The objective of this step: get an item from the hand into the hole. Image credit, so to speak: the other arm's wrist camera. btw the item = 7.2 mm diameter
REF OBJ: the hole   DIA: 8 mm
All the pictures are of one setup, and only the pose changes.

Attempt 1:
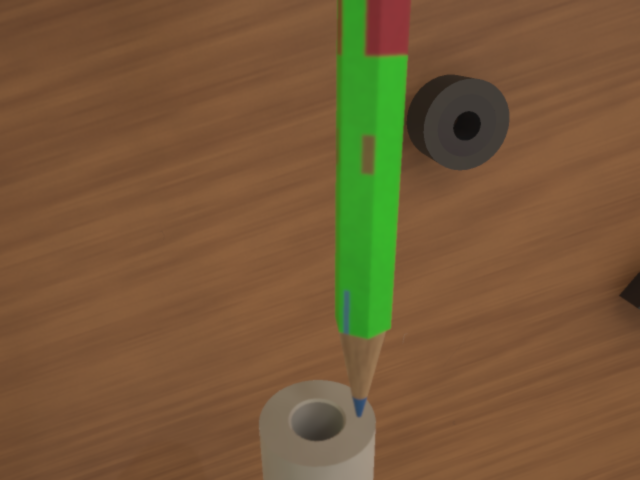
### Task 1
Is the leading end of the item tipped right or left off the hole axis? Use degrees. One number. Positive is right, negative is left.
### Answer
-0.3
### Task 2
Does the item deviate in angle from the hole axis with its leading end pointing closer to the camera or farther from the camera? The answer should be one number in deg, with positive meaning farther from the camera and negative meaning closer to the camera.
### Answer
0.0
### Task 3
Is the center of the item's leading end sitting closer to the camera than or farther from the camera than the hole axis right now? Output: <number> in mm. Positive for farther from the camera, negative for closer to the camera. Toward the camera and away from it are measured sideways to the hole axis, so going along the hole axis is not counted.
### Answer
-5.9
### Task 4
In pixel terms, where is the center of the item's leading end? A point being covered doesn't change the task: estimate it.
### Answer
(358, 415)
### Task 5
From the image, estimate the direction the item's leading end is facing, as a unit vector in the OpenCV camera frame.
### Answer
[0.01, 0.91, 0.40]
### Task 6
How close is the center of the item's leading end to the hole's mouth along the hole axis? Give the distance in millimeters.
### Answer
6.4 mm

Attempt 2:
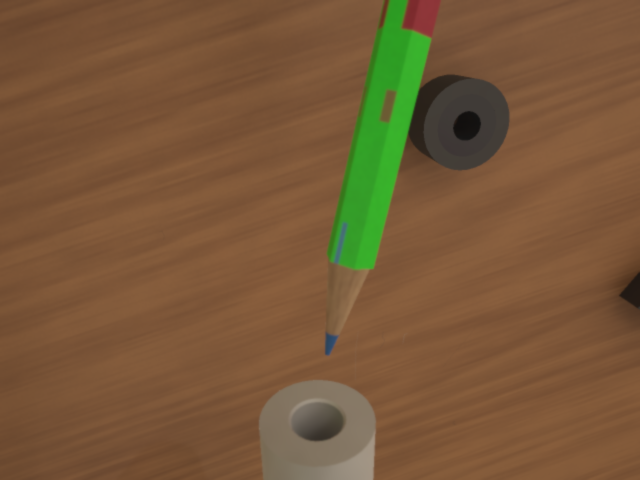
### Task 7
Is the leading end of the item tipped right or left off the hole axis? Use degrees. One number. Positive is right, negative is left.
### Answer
-12.8
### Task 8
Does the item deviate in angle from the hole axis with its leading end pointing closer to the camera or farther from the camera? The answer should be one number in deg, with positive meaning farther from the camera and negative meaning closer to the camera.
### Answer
-9.5
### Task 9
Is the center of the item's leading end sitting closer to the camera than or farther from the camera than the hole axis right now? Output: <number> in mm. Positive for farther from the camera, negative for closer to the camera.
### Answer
3.0
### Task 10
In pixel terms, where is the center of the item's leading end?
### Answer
(327, 354)
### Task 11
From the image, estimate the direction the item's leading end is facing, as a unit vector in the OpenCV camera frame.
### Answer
[-0.21, 0.95, 0.24]
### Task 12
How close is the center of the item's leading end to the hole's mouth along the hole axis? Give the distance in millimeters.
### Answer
9.5 mm

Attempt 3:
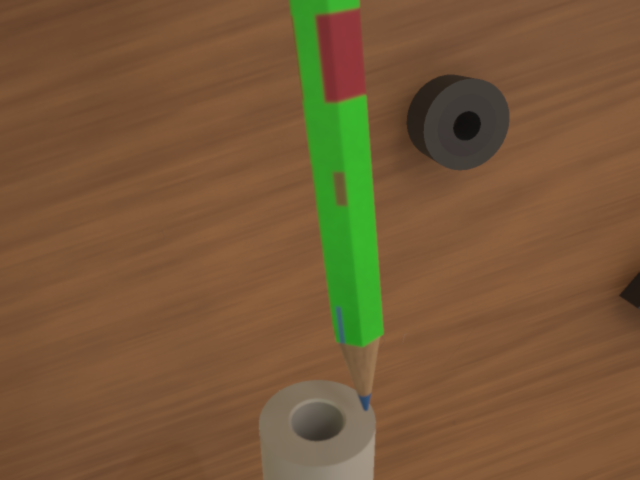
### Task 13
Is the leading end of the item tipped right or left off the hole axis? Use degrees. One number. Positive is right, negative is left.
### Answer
5.9
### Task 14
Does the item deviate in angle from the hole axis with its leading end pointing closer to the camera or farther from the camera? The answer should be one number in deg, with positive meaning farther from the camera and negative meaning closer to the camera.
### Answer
4.7
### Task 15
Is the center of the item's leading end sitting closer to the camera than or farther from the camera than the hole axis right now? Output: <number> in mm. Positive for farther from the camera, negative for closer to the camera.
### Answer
-0.8
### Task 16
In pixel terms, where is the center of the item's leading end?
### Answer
(365, 409)
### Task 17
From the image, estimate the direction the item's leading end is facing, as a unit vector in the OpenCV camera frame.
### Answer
[0.12, 0.87, 0.47]
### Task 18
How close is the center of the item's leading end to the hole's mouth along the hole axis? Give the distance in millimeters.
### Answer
2.8 mm

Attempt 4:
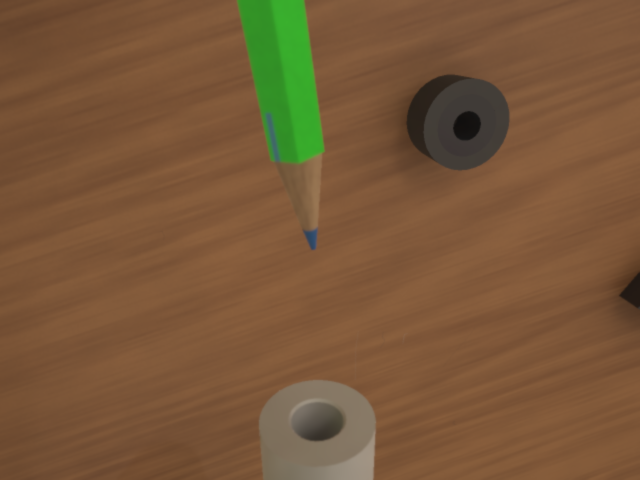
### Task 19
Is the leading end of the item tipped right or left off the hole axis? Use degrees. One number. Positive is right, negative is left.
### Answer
6.9
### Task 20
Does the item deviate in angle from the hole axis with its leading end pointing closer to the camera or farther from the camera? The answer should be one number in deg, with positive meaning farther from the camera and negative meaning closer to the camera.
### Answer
12.8
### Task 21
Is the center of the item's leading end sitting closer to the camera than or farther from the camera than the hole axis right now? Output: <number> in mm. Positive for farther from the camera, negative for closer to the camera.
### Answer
3.5
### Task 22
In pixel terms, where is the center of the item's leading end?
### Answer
(313, 248)
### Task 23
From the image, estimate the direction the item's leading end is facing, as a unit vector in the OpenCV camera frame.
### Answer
[0.13, 0.79, 0.59]
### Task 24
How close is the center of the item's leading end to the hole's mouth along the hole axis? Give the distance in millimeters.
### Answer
26.7 mm

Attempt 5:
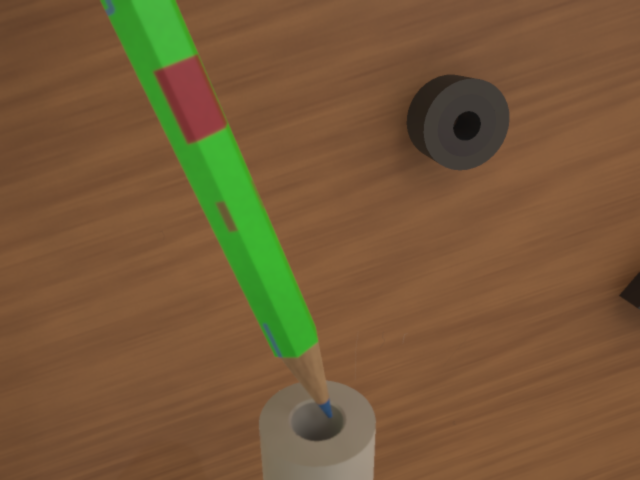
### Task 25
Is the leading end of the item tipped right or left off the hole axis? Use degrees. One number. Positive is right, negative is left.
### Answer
18.6
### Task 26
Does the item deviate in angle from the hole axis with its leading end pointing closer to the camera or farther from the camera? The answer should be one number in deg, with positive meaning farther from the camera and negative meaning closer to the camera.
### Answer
2.1
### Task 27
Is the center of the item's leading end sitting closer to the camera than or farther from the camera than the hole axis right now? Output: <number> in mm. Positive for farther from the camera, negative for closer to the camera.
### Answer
0.2
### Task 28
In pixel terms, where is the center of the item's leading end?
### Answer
(330, 416)
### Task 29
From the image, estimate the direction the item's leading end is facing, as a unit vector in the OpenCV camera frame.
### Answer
[0.33, 0.85, 0.41]
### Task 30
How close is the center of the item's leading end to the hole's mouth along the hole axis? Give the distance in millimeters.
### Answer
0.3 mm

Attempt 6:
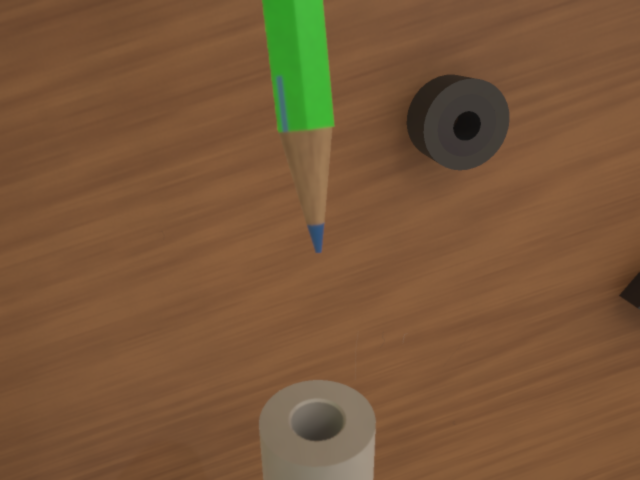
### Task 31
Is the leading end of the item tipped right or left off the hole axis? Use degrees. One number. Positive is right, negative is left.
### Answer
5.0
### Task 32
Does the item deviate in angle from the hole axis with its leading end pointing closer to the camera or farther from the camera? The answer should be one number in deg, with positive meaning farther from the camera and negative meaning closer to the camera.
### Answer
-8.5
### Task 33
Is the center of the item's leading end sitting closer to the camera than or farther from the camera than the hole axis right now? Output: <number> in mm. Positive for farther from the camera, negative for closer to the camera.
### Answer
-2.7
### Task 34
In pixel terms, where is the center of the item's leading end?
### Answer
(318, 252)
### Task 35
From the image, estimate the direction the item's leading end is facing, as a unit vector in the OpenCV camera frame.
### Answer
[0.10, 0.96, 0.26]
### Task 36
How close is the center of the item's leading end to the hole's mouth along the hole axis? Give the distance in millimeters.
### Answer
29.0 mm

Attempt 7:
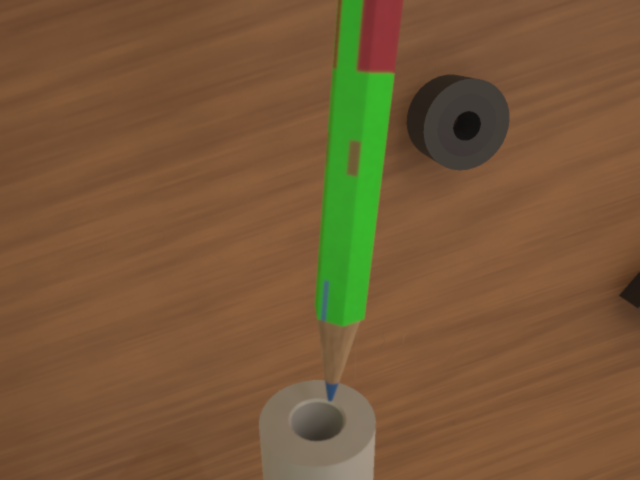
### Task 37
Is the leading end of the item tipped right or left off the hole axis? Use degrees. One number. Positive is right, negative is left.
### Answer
-4.7
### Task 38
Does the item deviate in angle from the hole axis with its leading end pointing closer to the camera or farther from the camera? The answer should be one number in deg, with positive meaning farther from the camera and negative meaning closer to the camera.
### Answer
-1.1
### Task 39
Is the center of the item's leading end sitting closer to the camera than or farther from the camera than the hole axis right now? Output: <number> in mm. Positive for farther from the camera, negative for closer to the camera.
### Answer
-1.2
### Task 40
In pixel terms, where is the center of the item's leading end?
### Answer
(330, 399)
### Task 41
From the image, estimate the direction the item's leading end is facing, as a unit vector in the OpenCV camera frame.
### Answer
[-0.07, 0.92, 0.39]
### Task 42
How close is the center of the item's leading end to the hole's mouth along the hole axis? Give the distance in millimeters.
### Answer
4.7 mm

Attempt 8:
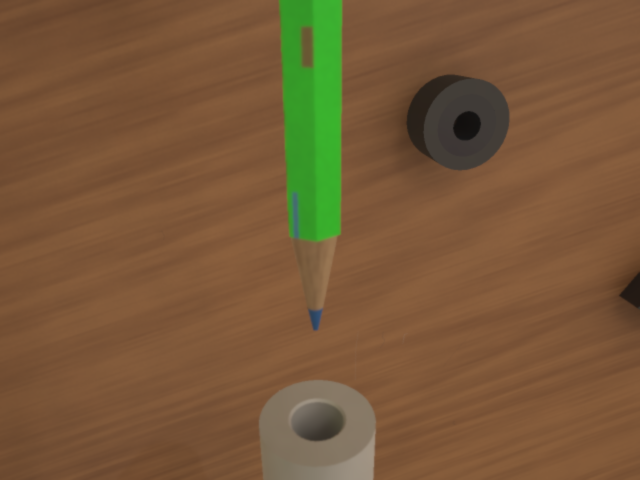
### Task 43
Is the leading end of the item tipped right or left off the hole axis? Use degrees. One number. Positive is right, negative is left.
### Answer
0.0
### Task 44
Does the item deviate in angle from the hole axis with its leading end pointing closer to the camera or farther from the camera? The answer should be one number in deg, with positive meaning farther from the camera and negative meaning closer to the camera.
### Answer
0.0
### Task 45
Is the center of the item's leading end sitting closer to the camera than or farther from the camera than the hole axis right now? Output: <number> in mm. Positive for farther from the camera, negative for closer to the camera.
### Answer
0.0
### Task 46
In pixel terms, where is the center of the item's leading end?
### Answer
(315, 329)
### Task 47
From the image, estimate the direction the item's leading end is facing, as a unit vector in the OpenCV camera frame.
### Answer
[0.01, 0.91, 0.40]
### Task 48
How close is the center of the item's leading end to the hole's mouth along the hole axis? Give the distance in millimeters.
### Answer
16.0 mm
